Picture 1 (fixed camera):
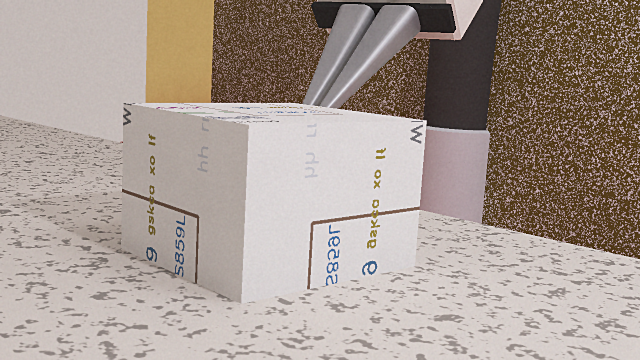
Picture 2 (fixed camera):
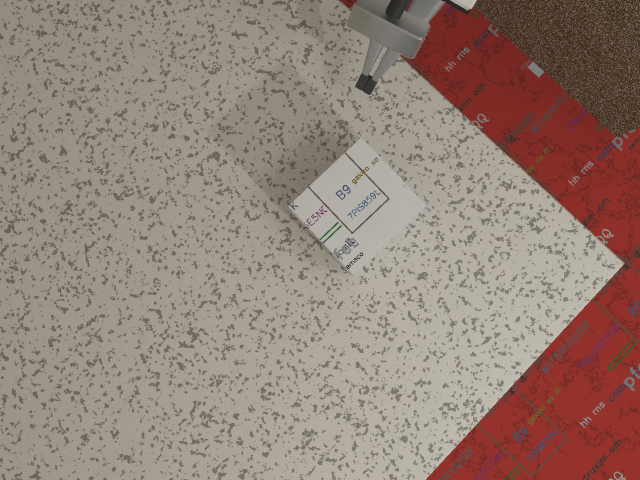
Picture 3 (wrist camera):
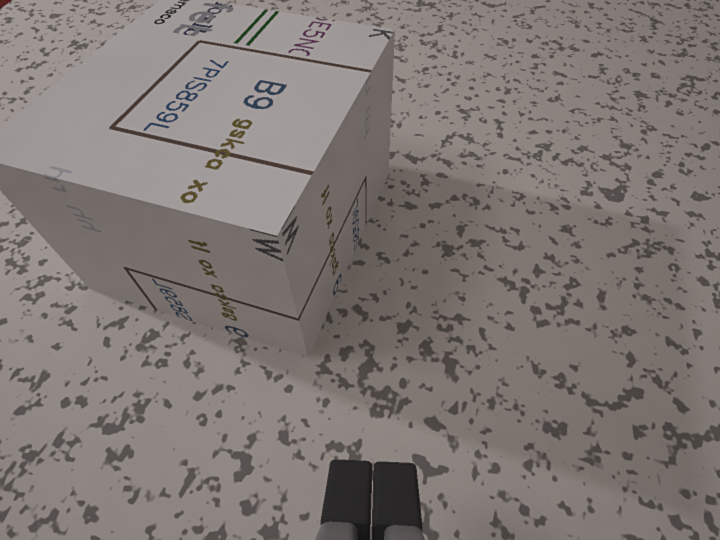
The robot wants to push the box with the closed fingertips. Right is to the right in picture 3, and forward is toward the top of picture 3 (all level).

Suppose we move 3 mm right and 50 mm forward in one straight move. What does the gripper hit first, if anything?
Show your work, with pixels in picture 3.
Path of the gripper's tip: (372, 476) to (379, 278)
Height above the table: 45 mm to 45 mm
Nothing is in the way.
Answer: Nothing
